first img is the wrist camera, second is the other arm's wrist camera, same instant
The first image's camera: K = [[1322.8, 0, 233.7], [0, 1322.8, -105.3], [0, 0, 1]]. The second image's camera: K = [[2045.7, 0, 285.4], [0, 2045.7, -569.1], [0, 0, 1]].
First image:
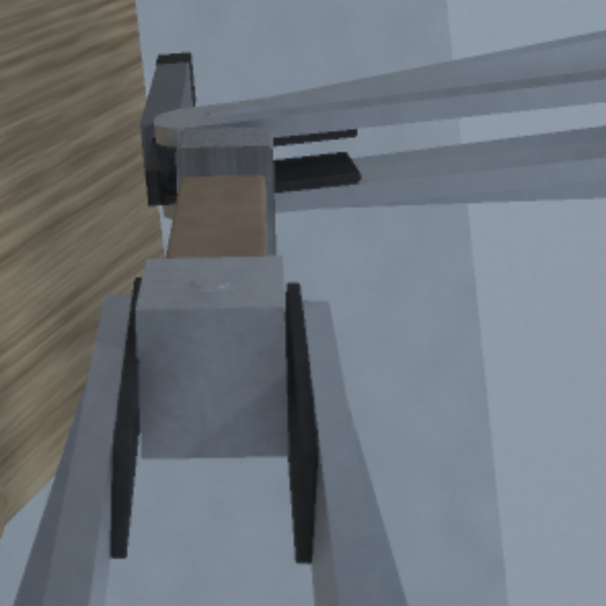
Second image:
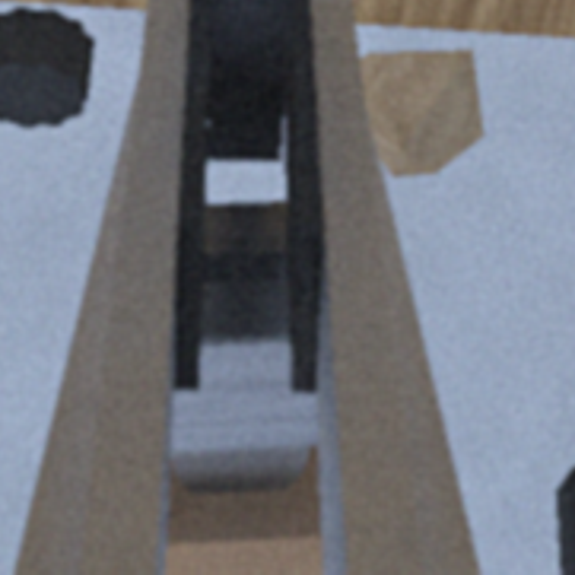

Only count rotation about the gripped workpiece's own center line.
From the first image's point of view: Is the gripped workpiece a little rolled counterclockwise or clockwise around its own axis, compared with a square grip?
Counterclockwise
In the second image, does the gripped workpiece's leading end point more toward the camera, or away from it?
Toward
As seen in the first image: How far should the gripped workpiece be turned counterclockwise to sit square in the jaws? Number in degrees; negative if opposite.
-4
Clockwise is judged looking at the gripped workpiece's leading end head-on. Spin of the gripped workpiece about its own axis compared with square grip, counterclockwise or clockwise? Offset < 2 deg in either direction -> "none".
Clockwise
